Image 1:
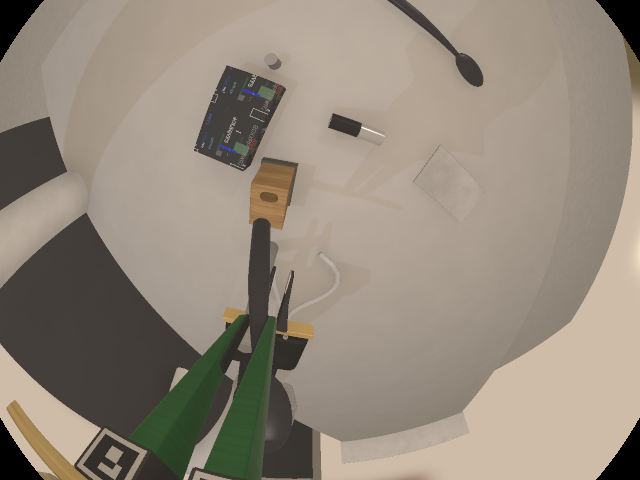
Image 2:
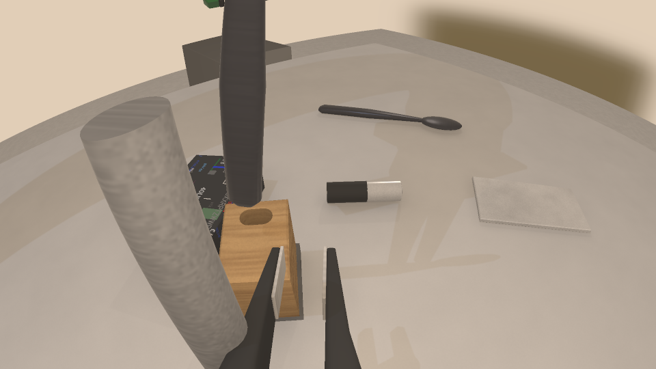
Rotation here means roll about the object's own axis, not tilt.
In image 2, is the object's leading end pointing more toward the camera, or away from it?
away

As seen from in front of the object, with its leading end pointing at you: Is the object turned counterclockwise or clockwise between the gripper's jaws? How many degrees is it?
counterclockwise, 18.4°
